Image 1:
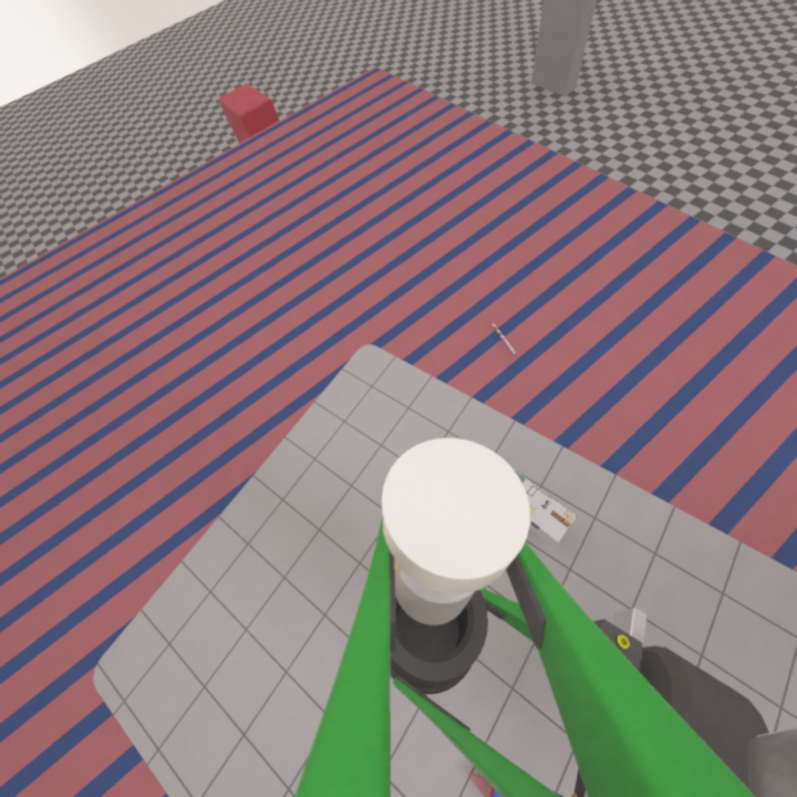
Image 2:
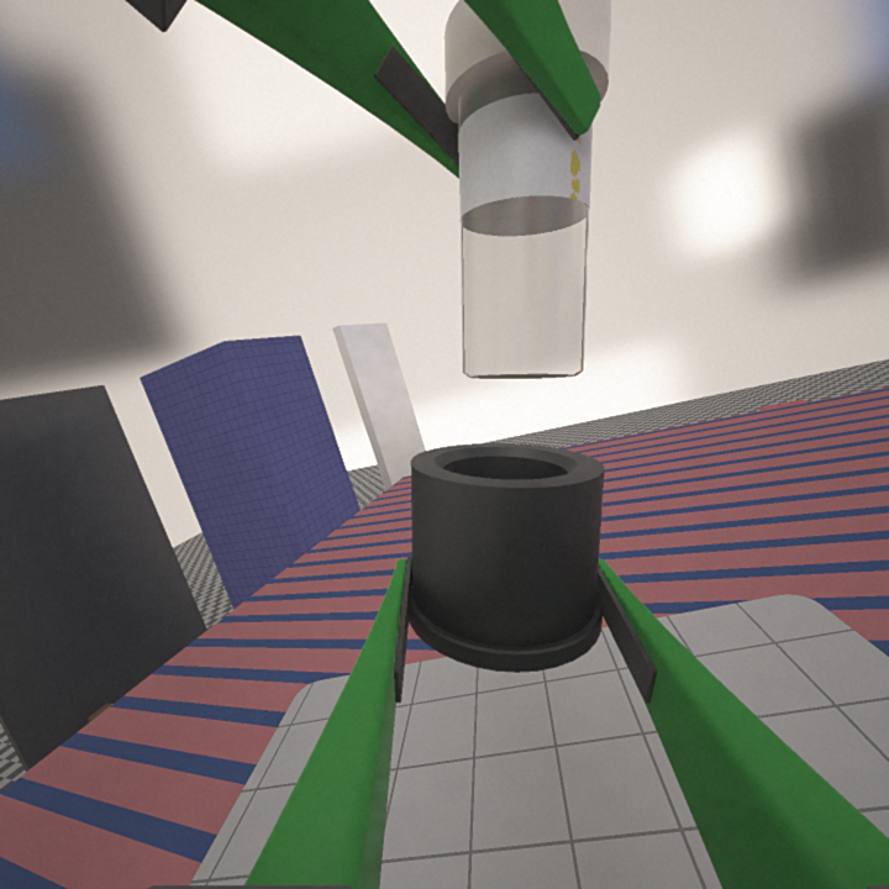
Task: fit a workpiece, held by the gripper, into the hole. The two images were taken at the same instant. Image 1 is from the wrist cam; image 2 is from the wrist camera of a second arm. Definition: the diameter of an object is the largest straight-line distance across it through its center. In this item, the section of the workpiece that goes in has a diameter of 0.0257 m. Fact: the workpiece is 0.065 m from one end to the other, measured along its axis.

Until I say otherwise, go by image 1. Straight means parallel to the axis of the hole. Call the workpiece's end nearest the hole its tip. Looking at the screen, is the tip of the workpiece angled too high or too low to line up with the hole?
Too high
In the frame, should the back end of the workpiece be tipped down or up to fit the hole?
up
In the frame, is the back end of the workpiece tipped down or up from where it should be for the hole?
down
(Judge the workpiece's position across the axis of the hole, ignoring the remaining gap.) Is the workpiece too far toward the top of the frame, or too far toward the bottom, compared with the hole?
Too far toward the top
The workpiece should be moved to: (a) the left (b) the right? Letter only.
b
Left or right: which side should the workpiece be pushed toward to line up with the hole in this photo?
right
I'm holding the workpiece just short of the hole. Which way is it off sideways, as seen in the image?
Left.
